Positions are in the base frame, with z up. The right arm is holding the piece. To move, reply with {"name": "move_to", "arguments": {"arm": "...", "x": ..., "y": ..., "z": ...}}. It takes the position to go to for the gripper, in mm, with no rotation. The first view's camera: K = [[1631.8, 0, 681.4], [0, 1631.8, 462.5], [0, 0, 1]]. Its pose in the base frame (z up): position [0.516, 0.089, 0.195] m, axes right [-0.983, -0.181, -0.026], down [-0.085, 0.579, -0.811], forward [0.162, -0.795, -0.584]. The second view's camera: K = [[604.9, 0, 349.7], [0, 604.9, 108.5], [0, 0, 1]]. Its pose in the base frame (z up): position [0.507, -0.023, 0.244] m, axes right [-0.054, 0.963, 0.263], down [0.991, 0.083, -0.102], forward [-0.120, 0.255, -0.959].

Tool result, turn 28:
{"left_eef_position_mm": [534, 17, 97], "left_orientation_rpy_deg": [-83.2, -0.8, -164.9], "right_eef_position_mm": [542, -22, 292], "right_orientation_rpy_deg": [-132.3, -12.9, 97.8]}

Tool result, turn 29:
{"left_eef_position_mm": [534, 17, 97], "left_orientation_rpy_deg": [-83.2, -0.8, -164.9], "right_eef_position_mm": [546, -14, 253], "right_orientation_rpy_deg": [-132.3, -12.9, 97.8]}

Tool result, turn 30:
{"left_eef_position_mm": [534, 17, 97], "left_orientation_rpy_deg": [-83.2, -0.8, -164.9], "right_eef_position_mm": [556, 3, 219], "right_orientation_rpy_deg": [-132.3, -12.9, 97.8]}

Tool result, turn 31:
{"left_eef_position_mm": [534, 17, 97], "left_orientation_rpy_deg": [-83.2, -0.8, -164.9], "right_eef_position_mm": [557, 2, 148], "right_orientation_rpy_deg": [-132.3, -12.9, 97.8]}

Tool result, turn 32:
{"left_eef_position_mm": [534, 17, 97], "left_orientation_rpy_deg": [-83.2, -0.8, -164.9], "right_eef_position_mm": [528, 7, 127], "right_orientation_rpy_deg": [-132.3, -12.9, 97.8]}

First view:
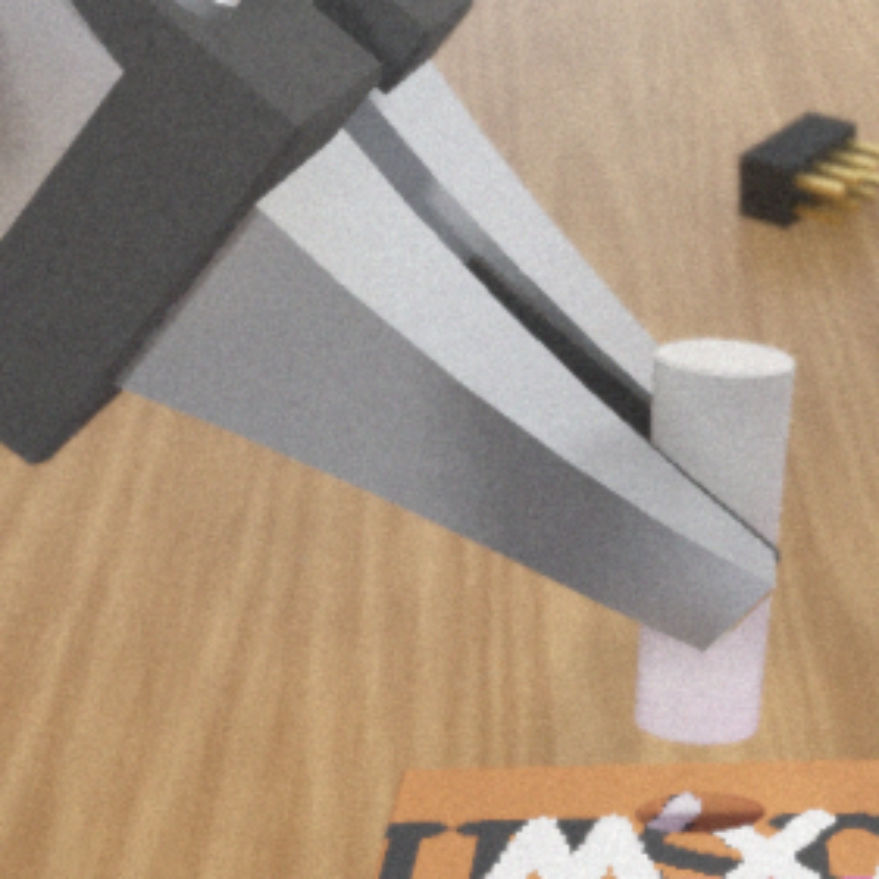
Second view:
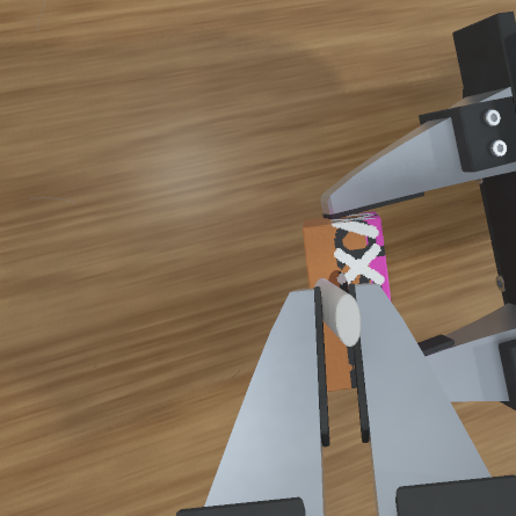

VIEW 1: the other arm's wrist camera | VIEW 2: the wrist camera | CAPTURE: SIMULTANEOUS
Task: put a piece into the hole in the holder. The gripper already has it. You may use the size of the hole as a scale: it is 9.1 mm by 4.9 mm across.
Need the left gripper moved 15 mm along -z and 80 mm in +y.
{"name": "move_to", "arguments": {"arm": "left", "x": 534, "y": 97, "z": 82}}
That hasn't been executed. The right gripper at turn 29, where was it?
[546, -14, 253]
